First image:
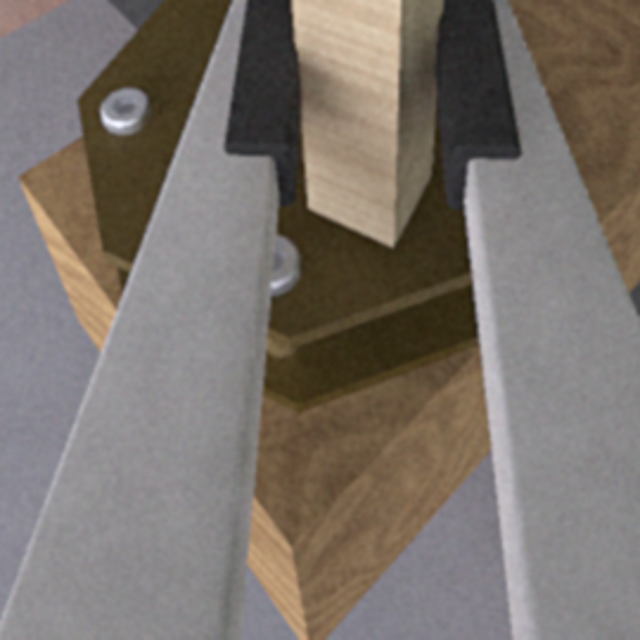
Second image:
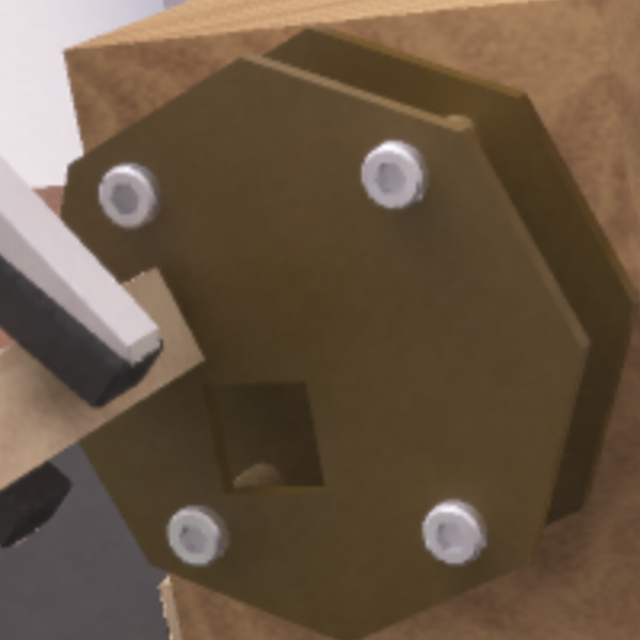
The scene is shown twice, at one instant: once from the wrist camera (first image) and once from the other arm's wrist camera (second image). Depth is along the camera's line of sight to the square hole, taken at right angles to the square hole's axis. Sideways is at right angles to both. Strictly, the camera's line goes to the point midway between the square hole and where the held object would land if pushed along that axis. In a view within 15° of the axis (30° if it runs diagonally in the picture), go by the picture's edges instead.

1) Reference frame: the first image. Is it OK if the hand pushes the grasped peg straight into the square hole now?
No. Turn the grasped peg 20° clockwise, as seen from its tail end. Move the grasped peg 1.2 mm right and 17.1 mm away from the camera. Then slide it straight in.
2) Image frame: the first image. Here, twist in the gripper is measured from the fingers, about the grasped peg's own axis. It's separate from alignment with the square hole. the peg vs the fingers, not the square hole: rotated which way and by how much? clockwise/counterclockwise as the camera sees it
clockwise, 26°
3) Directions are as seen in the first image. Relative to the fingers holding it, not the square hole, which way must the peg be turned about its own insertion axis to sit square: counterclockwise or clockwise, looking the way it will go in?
Counterclockwise
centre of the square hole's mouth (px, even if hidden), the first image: (379, 92)
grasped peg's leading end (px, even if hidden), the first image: (370, 193)
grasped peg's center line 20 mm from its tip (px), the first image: (370, 81)
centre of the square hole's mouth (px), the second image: (264, 438)
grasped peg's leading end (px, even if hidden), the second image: (144, 330)
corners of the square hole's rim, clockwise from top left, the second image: (202, 385), (305, 381), (326, 493), (223, 494)
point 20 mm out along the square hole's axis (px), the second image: (174, 504)
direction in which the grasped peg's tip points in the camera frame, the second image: [0.41, -0.33, 0.85]
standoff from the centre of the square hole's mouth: 1.2 mm
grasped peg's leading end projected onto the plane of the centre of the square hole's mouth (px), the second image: (150, 327)
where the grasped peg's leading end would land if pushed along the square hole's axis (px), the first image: (370, 199)
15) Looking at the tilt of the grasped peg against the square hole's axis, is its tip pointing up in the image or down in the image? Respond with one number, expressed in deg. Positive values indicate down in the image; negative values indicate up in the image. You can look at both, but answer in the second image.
0
